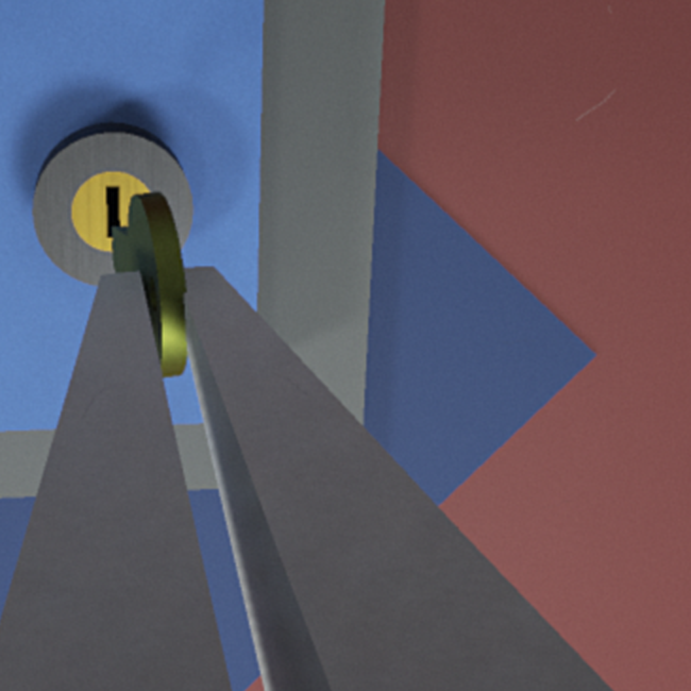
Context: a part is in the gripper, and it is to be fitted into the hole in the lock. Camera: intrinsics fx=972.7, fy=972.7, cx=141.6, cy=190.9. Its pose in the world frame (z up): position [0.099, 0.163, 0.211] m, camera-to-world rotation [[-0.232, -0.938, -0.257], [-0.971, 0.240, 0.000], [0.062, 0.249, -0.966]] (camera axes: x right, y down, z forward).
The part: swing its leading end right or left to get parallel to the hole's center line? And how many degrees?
7 degrees right
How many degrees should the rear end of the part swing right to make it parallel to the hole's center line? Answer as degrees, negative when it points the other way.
-7
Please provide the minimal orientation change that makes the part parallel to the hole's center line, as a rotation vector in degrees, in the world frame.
[-9, -10, 0]
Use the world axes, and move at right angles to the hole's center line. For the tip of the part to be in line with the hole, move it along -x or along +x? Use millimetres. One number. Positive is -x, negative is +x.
3
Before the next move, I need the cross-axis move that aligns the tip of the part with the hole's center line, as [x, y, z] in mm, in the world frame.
[-2.9, 0.4, 0.0]
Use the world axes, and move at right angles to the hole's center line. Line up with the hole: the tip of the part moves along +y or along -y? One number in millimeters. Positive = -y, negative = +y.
0
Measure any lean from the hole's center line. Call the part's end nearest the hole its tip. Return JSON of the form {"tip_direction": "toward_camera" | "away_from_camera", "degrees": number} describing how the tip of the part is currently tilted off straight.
{"tip_direction": "away_from_camera", "degrees": 11}
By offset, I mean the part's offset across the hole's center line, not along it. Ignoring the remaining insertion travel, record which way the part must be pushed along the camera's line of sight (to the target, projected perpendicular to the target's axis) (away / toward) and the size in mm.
Away, 3 mm
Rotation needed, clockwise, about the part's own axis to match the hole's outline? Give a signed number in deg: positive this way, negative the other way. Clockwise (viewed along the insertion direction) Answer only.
3
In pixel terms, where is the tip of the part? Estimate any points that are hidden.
(118, 255)
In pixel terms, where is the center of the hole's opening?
(113, 211)
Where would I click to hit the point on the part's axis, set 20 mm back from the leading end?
(141, 273)
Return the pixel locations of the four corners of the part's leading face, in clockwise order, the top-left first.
(111, 246), (124, 245), (125, 263), (113, 264)
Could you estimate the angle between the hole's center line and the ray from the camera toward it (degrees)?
16
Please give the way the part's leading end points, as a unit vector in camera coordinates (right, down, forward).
[-0.17, -0.05, 0.98]
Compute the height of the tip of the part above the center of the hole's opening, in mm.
34
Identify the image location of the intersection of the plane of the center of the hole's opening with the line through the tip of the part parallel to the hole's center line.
(111, 196)
